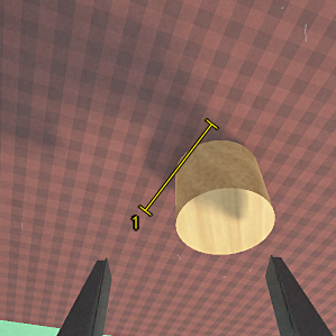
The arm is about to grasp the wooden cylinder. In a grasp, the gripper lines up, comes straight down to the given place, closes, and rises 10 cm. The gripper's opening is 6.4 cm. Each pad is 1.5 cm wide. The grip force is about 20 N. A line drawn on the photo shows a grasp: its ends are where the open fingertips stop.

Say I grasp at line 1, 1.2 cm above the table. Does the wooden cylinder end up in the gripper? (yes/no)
no
